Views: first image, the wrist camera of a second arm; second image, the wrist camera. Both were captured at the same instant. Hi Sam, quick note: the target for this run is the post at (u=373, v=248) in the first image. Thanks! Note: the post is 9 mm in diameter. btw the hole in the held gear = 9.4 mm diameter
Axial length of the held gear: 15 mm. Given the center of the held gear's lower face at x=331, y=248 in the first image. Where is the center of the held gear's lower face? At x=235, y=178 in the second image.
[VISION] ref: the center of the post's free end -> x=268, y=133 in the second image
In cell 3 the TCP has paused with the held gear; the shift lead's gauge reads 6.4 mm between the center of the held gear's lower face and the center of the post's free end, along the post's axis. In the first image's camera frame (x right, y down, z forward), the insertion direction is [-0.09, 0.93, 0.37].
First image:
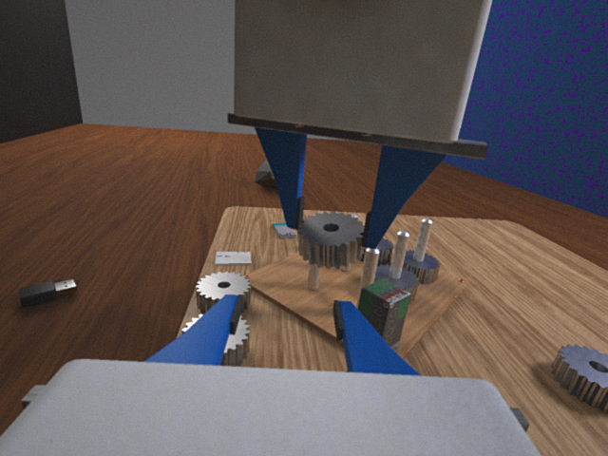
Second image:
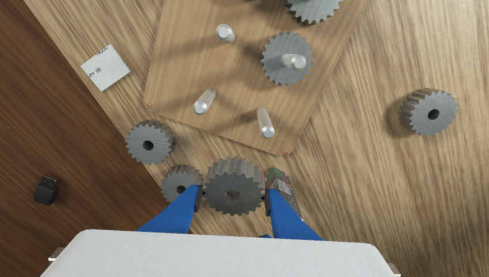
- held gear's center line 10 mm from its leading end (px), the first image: x=331, y=234
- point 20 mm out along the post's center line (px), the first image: x=378, y=220
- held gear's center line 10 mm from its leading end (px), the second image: x=233, y=189
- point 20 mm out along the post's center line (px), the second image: x=271, y=145
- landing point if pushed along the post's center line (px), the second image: x=235, y=173
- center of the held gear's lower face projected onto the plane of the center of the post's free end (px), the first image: x=329, y=258

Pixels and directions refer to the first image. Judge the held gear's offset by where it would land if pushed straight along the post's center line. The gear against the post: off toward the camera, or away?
toward the camera

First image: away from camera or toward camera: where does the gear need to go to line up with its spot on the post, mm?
away from camera, 26.0 mm

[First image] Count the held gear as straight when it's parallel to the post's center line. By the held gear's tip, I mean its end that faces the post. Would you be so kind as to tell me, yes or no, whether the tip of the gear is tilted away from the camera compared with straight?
Yes

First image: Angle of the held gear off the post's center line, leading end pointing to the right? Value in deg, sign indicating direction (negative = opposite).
5

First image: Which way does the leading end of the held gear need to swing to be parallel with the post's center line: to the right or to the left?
left

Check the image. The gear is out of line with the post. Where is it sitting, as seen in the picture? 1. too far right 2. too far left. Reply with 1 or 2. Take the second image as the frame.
2

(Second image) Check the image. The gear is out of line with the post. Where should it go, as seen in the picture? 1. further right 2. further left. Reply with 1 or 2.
1
